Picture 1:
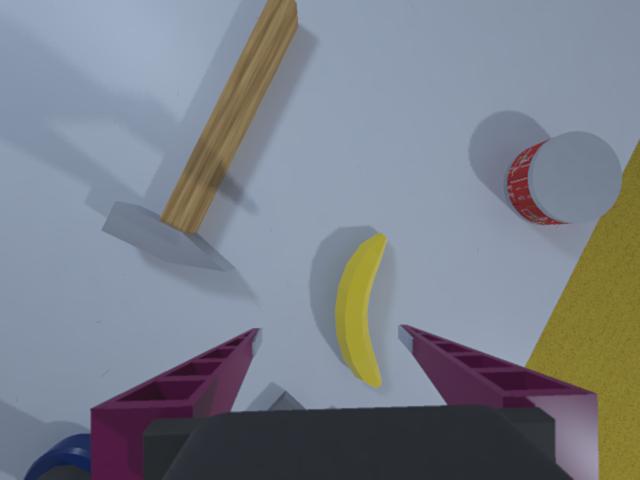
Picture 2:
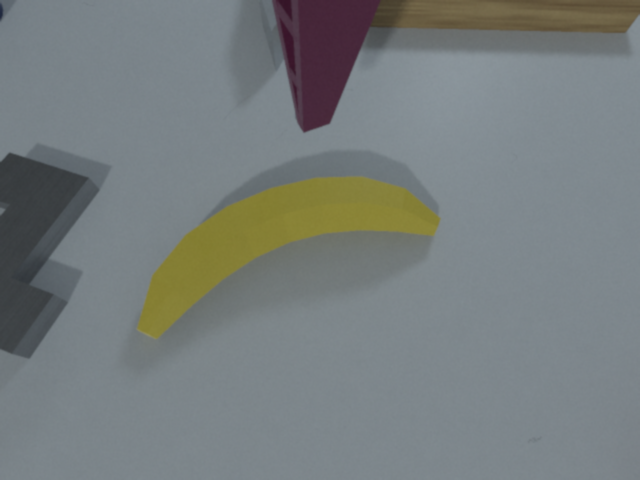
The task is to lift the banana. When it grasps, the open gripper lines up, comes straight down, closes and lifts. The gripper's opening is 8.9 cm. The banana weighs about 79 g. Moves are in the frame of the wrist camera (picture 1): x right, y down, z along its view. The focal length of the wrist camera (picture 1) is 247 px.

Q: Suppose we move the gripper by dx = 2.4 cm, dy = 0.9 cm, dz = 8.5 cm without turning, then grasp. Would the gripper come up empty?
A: No

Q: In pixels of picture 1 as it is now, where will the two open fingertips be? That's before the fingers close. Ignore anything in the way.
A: (306, 310) and (395, 309)

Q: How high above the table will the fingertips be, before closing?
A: 1.1 cm

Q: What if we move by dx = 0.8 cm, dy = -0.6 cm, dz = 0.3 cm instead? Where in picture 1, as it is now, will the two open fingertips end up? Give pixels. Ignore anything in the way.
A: (275, 323) and (408, 320)

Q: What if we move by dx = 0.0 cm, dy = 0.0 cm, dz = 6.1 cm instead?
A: (278, 308) and (376, 306)
